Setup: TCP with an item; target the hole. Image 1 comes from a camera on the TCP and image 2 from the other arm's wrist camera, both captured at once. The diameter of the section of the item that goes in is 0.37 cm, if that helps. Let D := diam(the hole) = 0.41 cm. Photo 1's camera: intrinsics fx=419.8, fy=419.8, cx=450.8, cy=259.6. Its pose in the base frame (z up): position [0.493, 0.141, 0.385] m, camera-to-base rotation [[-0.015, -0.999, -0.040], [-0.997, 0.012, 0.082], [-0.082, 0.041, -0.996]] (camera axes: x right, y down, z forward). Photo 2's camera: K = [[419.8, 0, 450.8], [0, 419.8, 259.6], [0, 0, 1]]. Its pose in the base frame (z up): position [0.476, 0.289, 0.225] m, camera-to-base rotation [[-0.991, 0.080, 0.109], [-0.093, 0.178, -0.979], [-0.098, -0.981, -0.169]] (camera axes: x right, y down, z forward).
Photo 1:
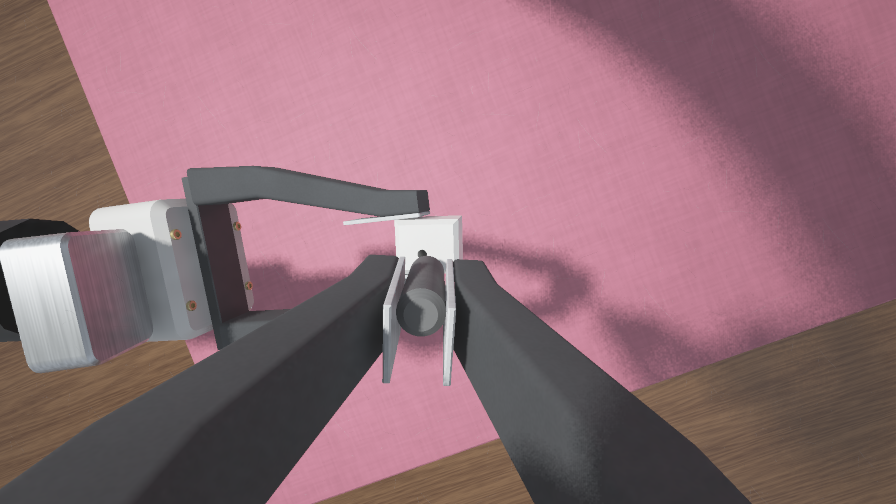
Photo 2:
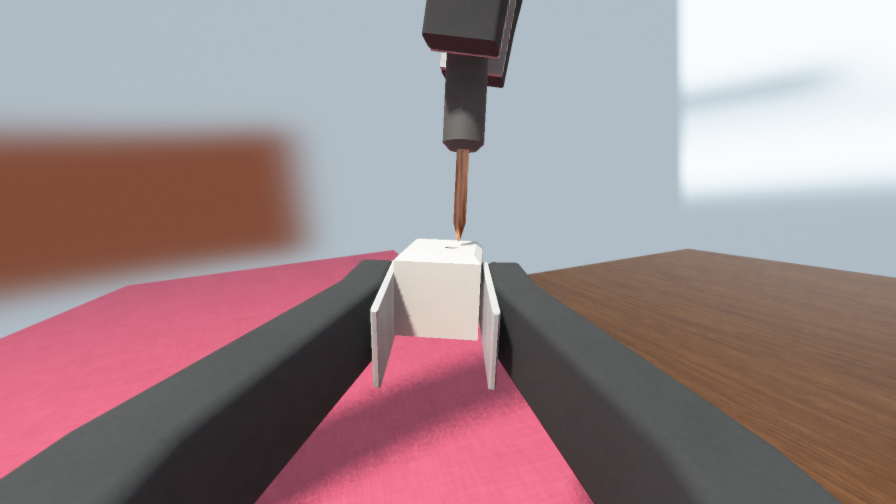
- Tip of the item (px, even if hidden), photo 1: (429, 258)
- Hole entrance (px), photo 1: (422, 254)
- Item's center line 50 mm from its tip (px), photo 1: (425, 286)
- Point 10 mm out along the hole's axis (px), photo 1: (418, 258)
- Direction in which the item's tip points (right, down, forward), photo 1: [-0.03, -0.17, 0.98]
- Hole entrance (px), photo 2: (452, 247)
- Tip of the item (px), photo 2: (458, 241)
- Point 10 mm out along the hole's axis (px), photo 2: (453, 213)
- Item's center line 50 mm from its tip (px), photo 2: (466, 69)
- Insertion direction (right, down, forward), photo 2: [-0.03, 0.98, 0.20]
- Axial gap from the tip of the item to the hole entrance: 1 mm
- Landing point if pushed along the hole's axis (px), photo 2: (458, 246)
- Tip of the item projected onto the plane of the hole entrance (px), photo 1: (429, 258)
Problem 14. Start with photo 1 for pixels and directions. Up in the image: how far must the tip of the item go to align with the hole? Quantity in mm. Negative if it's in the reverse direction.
2
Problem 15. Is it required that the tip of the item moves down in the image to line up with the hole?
No
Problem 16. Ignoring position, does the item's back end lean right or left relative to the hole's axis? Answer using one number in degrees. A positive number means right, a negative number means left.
7.3
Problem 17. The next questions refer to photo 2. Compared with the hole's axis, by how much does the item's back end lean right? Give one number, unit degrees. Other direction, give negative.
0.9
